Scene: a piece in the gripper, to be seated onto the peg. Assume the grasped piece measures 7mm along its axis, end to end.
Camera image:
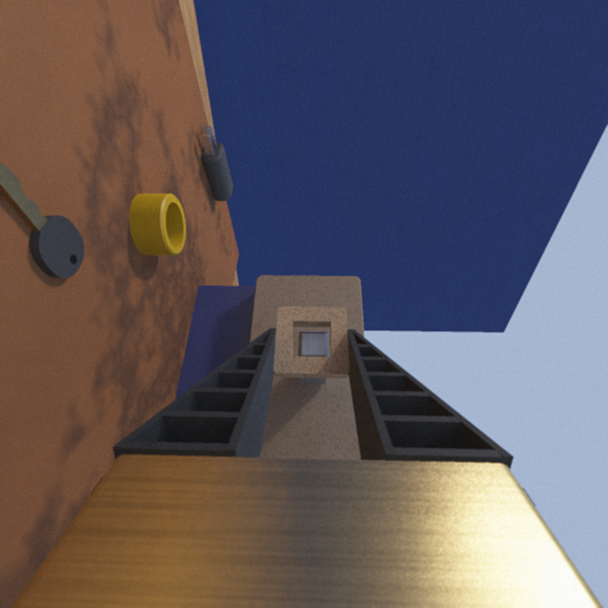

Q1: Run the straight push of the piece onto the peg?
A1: Yes. It's lined up and straight, so push it straight on.
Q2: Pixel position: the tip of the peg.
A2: [313, 343]
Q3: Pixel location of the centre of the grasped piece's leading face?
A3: [311, 344]
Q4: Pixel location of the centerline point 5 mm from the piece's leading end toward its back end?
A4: [311, 340]
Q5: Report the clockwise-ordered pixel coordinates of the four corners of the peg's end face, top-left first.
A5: [302, 333], [324, 333], [324, 354], [301, 354]
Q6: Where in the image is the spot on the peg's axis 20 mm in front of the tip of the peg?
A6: [313, 327]
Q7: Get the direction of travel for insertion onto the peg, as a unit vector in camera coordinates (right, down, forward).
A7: [0.02, 0.49, 0.87]
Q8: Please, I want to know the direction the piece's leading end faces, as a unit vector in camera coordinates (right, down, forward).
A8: [0.01, 0.49, 0.87]
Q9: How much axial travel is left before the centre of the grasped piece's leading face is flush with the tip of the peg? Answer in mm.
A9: 1.1 mm
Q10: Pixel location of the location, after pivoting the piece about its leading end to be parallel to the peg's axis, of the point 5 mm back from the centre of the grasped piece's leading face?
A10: [311, 340]
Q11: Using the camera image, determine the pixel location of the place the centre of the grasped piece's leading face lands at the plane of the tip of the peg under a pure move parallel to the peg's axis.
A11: [311, 344]
